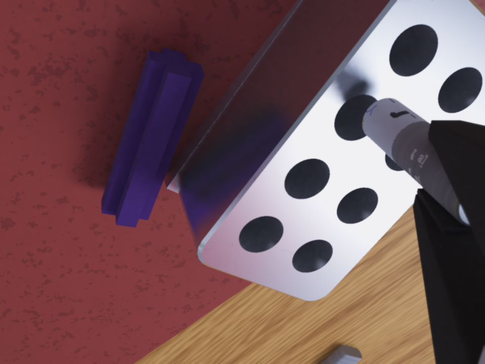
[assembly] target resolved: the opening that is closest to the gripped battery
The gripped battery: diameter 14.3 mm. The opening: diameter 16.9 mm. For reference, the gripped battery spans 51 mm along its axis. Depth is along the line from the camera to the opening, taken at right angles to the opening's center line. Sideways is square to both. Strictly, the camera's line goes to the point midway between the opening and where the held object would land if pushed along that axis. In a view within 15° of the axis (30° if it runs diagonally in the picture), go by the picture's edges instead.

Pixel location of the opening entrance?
[357, 118]

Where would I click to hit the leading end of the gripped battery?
[382, 118]

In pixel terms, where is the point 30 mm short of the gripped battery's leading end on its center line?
[436, 162]

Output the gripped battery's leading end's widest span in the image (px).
47 px

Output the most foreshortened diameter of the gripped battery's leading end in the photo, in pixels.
36 px

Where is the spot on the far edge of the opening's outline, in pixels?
[371, 131]

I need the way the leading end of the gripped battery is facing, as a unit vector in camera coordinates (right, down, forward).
[-0.24, -0.49, 0.84]

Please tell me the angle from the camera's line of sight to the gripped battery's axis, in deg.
37°

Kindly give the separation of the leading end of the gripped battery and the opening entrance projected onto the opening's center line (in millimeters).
7 mm

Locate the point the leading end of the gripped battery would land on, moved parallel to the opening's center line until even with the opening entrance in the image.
[371, 108]

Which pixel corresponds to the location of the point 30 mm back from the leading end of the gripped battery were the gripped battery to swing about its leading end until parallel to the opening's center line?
[437, 170]

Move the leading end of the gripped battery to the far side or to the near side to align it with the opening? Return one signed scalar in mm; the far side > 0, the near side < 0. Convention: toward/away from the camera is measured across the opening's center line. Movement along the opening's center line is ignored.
-1

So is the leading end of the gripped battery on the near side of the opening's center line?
No

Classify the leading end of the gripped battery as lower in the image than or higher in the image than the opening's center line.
Higher

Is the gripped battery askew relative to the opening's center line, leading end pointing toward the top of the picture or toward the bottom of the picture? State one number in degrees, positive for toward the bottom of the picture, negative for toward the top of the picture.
2

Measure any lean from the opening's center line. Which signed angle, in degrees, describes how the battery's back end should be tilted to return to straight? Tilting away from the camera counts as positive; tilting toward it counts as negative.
+5°

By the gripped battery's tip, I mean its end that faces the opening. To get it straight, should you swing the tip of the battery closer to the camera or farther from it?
closer
